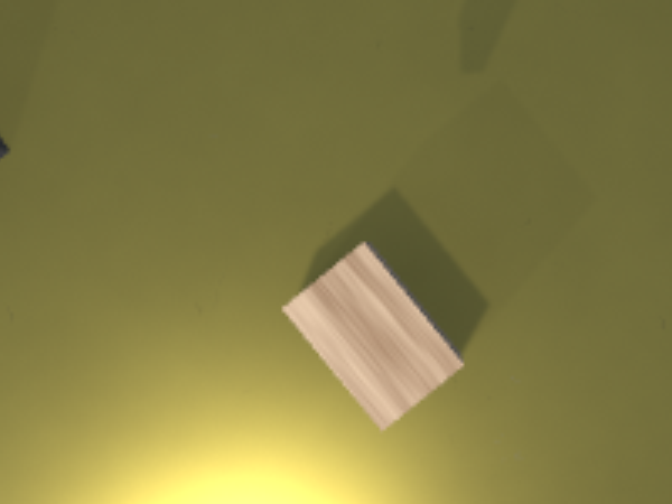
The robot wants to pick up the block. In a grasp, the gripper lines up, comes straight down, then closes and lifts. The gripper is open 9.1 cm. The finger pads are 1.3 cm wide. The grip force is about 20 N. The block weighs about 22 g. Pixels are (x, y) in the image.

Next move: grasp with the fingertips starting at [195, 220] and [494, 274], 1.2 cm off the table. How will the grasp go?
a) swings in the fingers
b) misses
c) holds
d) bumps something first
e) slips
e
